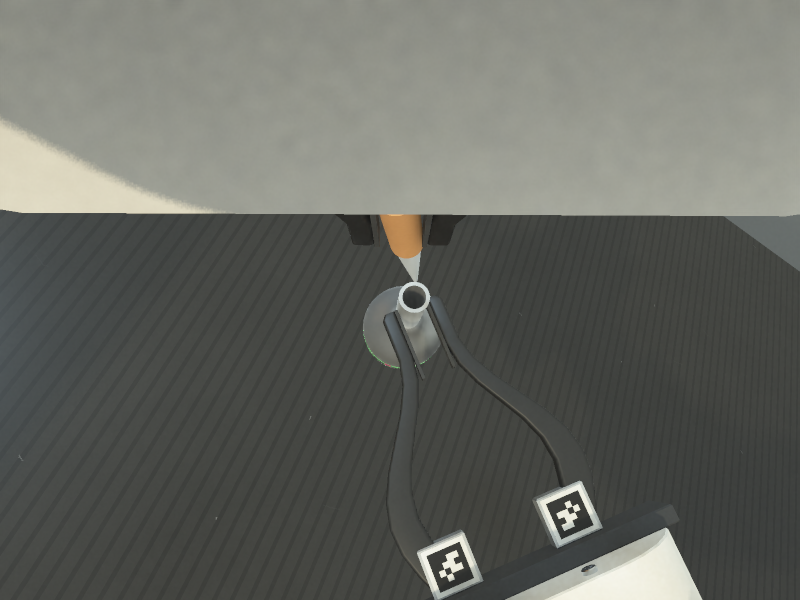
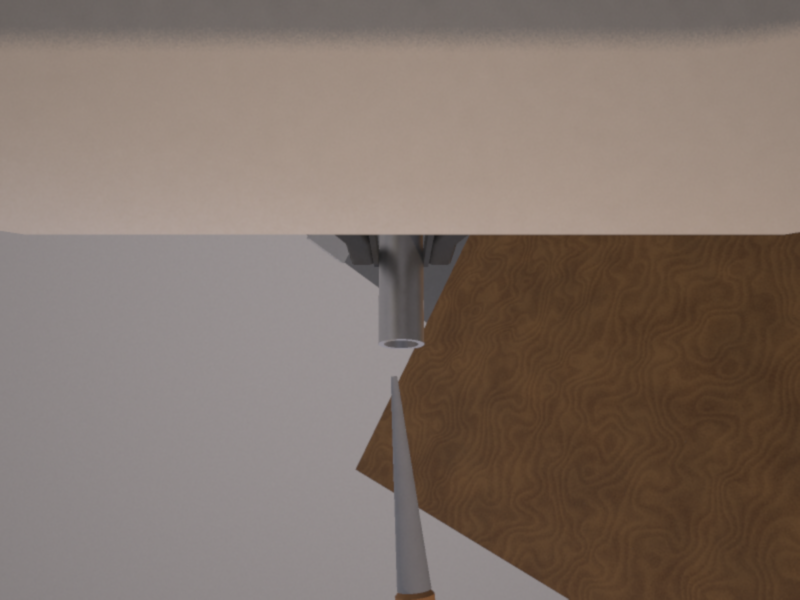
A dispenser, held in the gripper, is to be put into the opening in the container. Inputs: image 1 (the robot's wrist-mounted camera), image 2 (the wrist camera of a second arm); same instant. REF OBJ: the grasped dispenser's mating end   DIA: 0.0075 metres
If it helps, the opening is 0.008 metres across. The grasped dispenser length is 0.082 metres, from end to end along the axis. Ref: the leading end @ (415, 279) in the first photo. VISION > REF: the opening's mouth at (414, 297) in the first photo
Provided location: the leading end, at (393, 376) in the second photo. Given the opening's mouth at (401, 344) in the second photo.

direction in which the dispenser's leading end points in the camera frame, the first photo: [0.07, 0.17, 0.98]
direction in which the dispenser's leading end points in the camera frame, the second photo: [-0.10, -0.97, 0.24]
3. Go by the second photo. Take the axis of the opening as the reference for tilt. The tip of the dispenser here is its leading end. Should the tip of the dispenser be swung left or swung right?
It should be swung right.
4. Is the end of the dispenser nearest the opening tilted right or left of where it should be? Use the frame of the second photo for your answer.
left
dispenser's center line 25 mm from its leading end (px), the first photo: (411, 262)
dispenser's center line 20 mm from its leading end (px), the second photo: (402, 464)
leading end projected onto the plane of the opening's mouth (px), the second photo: (394, 348)
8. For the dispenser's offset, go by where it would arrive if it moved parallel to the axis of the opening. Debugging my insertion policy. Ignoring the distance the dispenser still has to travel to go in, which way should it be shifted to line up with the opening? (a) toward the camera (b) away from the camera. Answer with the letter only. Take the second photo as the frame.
a
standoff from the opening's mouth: 7 mm
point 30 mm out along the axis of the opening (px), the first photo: (420, 279)
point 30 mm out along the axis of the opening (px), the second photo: (401, 480)
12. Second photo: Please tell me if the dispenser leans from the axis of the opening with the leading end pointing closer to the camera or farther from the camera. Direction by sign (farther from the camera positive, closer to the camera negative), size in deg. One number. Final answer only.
-3
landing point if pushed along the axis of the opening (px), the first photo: (414, 283)
